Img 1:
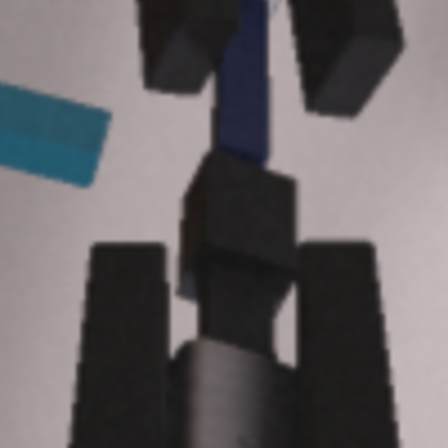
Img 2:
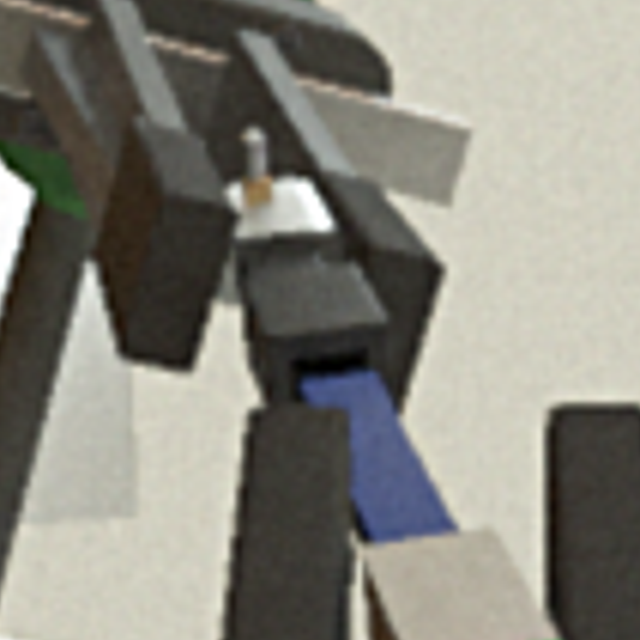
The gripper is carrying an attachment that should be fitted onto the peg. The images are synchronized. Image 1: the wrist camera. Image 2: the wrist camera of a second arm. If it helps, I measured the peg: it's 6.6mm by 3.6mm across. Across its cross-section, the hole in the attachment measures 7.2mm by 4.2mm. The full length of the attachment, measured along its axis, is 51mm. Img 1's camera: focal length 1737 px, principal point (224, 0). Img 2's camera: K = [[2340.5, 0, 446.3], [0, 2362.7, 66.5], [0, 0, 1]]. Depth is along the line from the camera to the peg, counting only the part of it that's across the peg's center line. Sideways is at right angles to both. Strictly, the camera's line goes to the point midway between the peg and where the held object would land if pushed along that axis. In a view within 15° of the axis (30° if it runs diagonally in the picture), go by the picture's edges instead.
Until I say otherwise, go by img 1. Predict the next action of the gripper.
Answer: It's lined up and straight, so guide it straight on.
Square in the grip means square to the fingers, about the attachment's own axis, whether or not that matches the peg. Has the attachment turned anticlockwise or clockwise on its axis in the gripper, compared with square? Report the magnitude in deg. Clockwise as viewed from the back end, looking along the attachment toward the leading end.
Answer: Clockwise, 22 degrees
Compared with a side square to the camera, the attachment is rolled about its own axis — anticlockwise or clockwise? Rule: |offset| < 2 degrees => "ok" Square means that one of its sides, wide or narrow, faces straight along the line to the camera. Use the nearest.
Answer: Clockwise
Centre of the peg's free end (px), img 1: (239, 162)
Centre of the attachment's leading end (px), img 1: (239, 189)
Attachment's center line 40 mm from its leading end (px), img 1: (234, 436)
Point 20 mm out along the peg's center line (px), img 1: (237, 269)
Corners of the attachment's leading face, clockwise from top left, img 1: (206, 147), (298, 177), (270, 230), (180, 201)
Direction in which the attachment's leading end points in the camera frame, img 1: [0.02, -0.53, 0.85]
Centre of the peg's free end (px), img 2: (340, 396)
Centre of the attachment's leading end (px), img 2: (330, 375)
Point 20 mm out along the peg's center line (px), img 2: (304, 322)
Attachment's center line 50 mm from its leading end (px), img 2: (253, 216)
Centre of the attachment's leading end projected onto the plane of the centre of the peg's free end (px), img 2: (340, 395)
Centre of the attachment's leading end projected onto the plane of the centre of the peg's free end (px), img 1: (239, 162)
